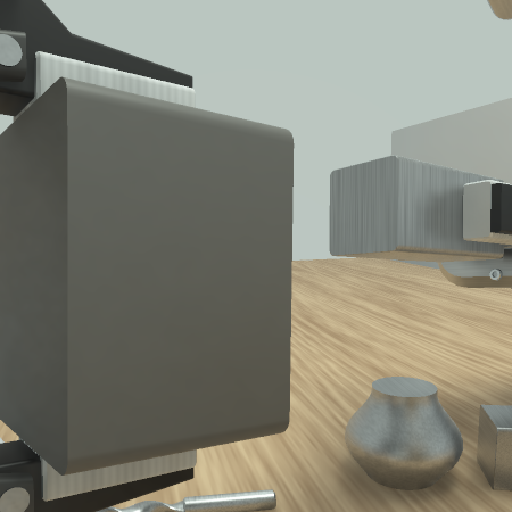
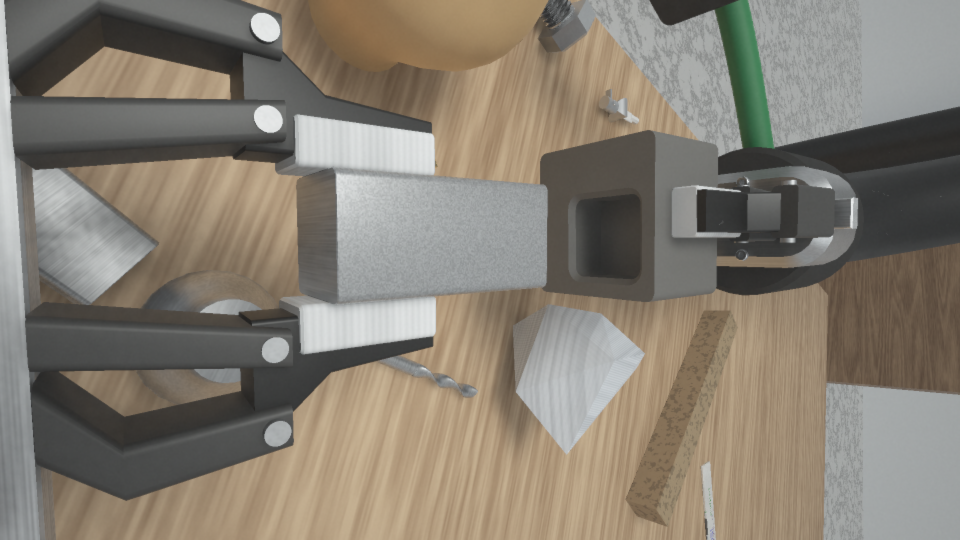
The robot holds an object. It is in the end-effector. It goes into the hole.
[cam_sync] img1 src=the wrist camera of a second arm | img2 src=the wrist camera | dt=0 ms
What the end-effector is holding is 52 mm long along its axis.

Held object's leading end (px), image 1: (361, 208)
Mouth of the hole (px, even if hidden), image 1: (191, 257)
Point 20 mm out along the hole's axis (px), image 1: (262, 261)
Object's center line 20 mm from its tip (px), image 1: (406, 214)
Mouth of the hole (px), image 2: (602, 237)
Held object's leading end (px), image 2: (514, 236)
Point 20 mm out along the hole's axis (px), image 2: (562, 237)
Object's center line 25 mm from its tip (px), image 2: (432, 236)
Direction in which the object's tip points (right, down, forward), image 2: [0.81, -0.04, 0.59]
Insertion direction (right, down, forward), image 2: [0.81, -0.04, 0.59]
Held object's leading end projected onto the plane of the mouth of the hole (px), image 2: (640, 236)
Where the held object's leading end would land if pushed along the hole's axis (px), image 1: (192, 185)
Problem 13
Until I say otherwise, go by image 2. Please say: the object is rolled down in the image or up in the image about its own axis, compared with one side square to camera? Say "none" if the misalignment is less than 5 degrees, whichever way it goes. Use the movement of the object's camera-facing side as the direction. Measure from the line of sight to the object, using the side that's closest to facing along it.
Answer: none
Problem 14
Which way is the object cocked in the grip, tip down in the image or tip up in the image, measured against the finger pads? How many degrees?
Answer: 0 degrees
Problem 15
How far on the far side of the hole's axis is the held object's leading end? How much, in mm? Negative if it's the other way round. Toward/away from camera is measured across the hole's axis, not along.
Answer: -16
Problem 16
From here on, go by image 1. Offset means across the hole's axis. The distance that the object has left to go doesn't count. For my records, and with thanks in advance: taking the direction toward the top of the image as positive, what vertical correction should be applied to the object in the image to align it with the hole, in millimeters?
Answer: -16 mm
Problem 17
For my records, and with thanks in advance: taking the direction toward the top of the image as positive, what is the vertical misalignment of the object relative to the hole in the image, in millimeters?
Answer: +16 mm
